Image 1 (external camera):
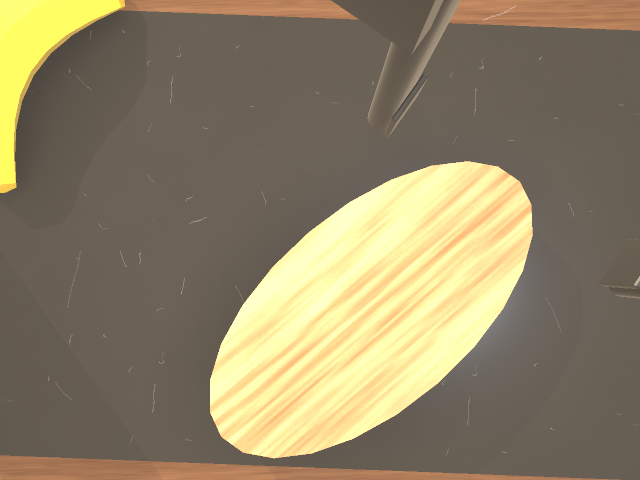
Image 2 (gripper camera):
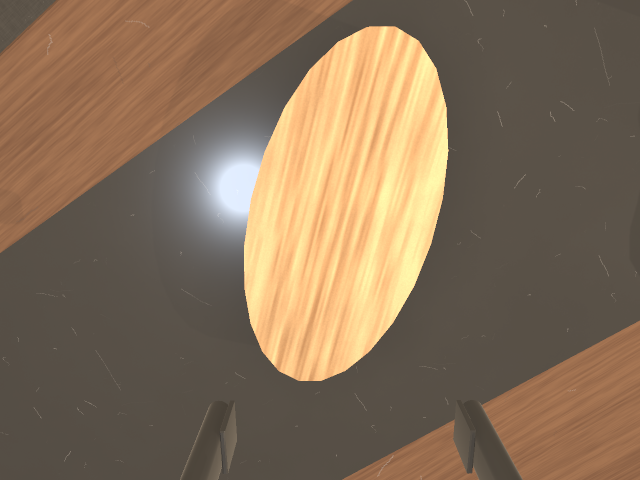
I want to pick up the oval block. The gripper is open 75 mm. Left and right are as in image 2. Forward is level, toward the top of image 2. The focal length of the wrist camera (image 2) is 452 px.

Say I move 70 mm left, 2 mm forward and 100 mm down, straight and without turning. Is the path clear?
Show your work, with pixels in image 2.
Path of the gripper's tip: [344, 419] to [211, 299]
Height above the table: 105 mm to 5 mm
After 95 mm, a finger hits the oval block at [305, 331].
Answer: No.

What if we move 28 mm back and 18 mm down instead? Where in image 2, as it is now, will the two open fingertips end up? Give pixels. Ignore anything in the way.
[247, 451] and [436, 451]

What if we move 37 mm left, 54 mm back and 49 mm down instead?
[184, 450] and [340, 450]

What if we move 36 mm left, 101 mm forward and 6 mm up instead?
[83, 115] and [356, 112]

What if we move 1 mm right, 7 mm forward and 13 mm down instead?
[244, 381] and [448, 380]

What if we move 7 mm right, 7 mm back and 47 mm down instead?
[271, 365] and [439, 365]

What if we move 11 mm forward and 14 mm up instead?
[225, 418] and [470, 418]

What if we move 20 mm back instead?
[238, 469] and [449, 468]

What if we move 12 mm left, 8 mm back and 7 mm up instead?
[198, 454] and [423, 453]
